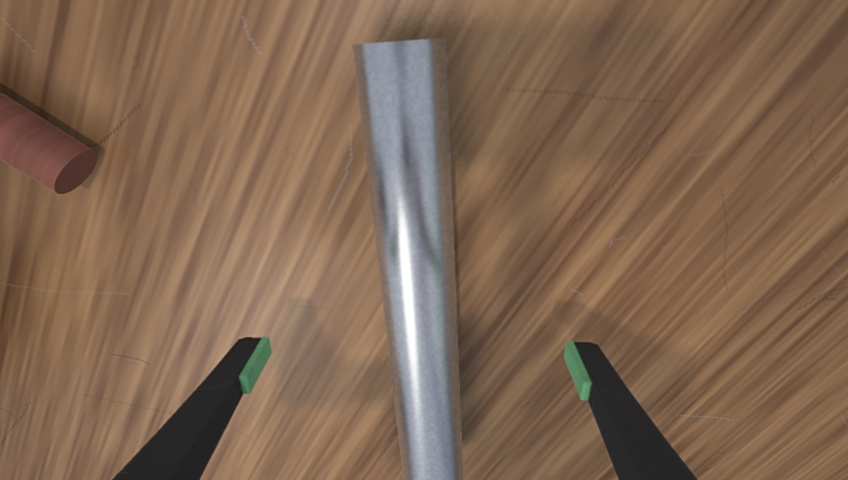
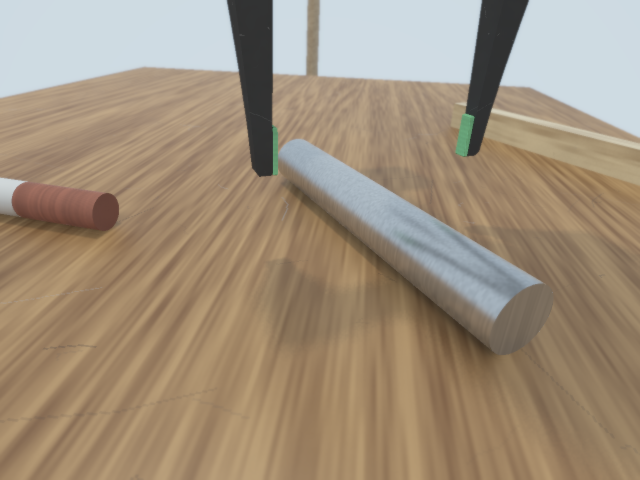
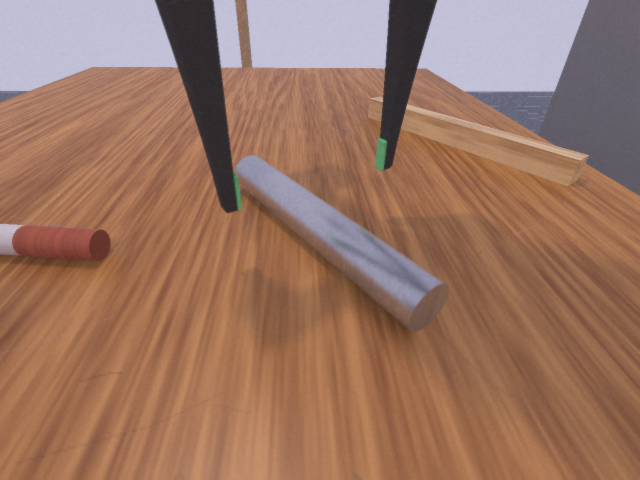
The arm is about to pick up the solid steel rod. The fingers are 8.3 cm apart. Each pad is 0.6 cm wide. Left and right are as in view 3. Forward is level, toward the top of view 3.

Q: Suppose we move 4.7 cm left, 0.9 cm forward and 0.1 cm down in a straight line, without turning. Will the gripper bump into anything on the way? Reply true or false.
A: false
